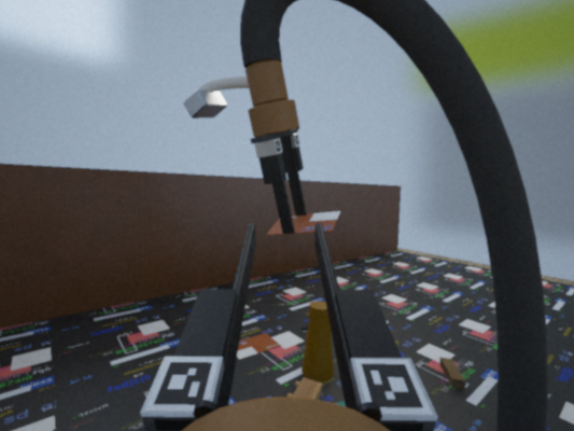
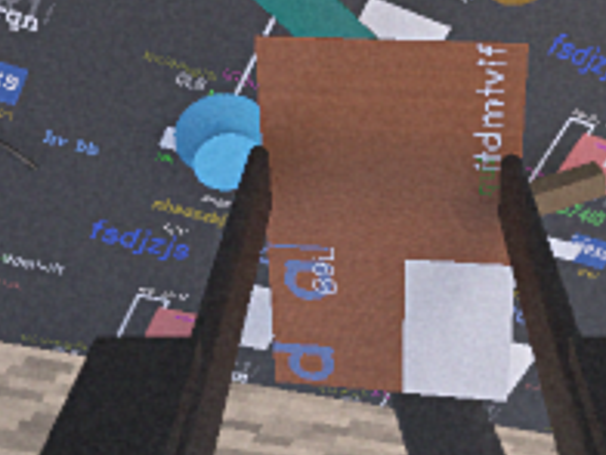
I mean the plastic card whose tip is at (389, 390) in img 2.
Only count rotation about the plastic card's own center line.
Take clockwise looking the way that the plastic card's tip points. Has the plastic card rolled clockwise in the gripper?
Yes
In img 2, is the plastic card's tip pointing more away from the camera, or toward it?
Away
